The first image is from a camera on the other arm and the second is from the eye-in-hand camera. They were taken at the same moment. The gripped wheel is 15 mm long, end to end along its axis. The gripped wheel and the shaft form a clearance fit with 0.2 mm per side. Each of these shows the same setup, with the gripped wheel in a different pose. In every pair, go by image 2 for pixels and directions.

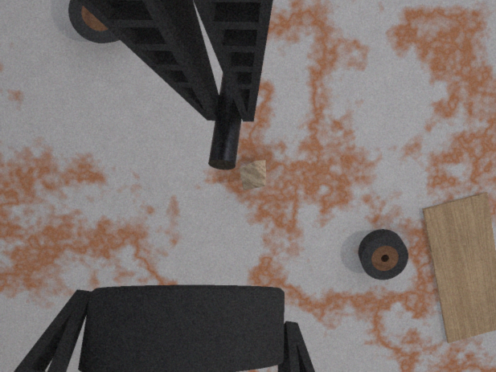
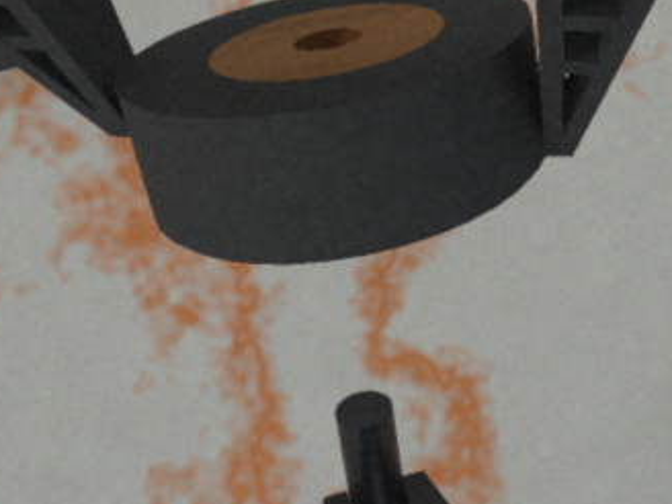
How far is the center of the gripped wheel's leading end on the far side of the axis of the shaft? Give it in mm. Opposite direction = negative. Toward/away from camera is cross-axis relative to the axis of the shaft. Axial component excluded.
2.9
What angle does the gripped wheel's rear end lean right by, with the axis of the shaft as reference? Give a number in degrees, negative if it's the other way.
-3
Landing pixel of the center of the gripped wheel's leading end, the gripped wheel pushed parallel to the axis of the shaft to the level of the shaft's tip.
(387, 388)

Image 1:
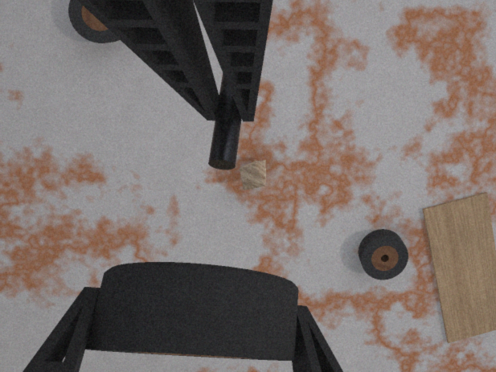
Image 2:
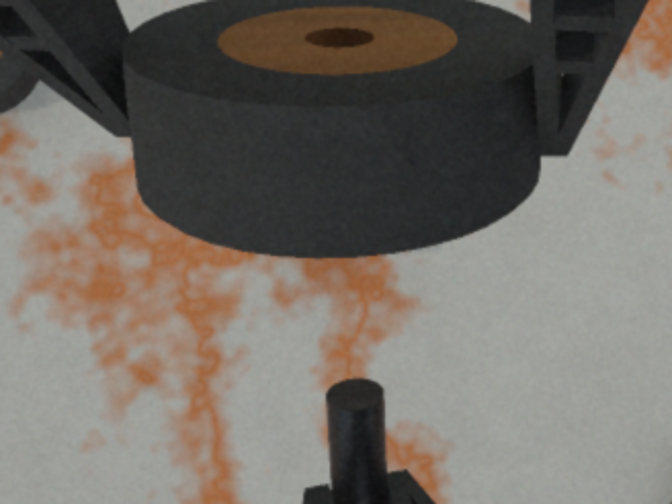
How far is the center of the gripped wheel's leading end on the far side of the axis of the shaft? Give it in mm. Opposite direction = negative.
0.0
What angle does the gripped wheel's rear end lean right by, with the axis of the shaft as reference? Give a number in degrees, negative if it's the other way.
0
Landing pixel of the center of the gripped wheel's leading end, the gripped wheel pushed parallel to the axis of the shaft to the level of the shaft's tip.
(355, 394)

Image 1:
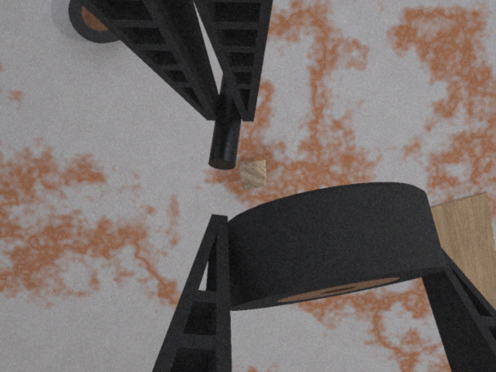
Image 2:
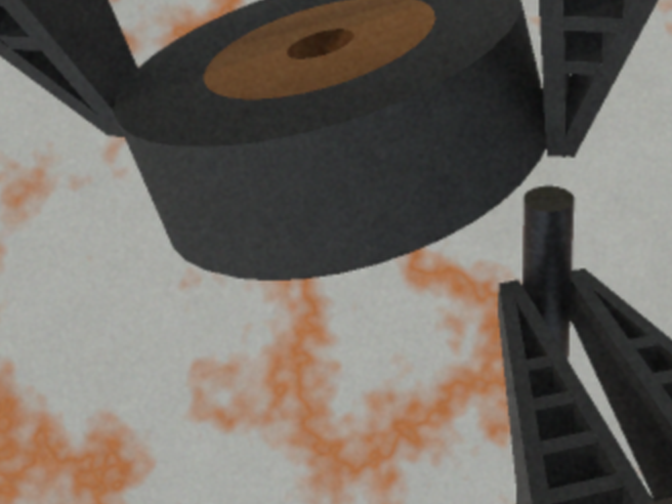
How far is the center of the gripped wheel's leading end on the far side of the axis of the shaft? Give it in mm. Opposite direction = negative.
-20.0
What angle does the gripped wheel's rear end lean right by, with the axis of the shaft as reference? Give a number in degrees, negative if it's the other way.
-13
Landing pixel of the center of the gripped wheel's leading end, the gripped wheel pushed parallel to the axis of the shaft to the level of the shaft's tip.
(370, 293)
